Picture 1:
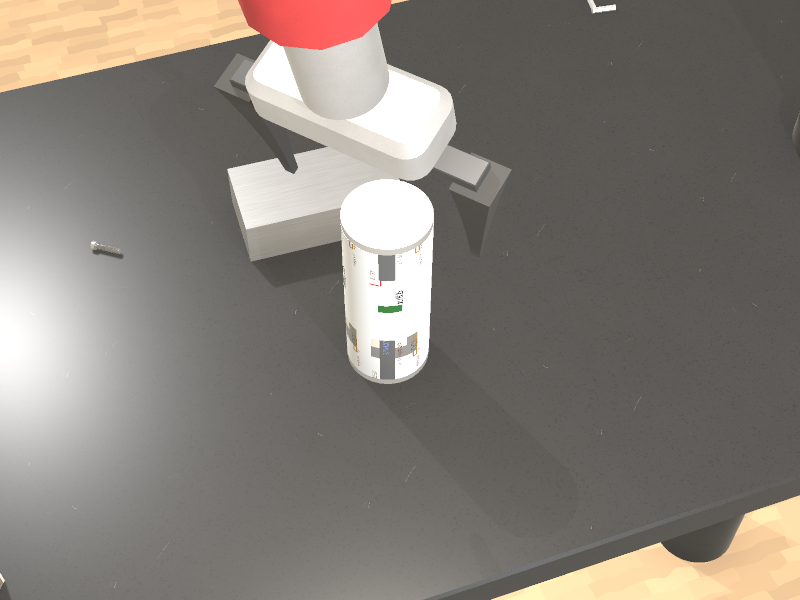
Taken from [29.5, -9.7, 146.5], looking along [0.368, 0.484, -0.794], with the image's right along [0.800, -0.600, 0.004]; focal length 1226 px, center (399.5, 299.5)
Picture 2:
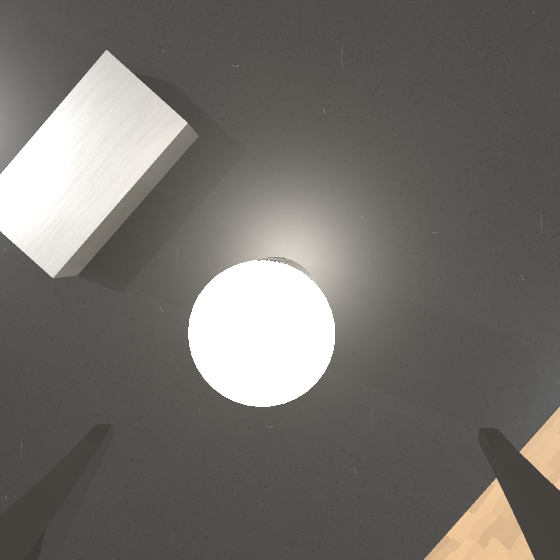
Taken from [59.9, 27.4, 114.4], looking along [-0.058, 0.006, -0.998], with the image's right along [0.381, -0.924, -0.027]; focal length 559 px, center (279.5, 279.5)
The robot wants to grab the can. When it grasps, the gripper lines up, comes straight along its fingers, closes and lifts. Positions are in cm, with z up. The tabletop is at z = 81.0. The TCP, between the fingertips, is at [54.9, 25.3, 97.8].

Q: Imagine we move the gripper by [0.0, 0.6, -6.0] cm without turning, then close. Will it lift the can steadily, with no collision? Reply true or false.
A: false
